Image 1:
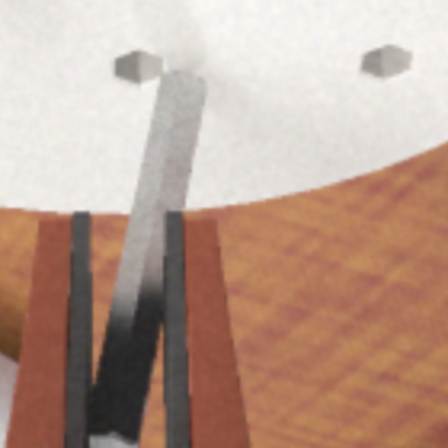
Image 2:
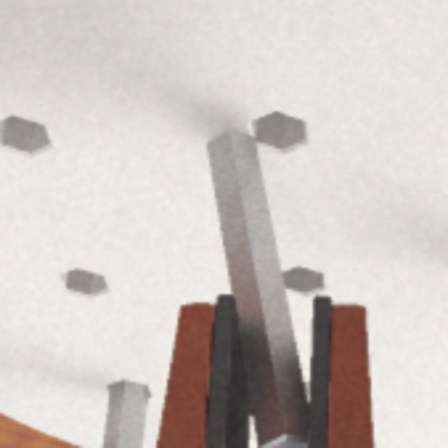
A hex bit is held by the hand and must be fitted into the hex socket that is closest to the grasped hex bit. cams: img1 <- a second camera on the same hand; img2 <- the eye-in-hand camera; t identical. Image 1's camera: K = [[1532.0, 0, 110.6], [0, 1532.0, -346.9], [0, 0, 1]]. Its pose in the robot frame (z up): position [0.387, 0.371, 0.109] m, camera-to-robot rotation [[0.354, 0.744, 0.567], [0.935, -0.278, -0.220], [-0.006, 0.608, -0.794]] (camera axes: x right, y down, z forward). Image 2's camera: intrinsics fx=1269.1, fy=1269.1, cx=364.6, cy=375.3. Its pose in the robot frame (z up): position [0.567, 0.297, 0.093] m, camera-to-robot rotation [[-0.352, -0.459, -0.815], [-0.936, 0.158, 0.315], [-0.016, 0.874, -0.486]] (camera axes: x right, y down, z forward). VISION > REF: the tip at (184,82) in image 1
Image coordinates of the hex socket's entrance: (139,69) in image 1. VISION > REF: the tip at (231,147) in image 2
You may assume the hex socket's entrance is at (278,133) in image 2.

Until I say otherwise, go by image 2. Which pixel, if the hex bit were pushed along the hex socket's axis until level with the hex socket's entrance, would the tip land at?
(232,134)
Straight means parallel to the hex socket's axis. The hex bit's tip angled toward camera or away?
away
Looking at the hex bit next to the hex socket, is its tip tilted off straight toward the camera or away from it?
Its tip is tilted off away from the camera.
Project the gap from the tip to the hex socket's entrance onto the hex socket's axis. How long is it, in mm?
1.4 mm
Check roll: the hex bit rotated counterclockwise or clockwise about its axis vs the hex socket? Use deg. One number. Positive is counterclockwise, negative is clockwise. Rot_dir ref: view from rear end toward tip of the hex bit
-2
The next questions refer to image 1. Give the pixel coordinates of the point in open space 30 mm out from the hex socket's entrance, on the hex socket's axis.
(142,409)
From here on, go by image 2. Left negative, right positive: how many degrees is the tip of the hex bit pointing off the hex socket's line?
-11°
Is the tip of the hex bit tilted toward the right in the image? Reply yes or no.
no
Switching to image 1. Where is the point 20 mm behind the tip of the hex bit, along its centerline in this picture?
(138,305)
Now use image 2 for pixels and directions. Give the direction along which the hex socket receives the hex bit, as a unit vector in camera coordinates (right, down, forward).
[0.02, -0.87, 0.49]
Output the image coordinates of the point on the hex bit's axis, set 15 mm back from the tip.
(256,284)
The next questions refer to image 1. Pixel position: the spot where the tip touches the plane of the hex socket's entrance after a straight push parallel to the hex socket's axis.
(183,68)
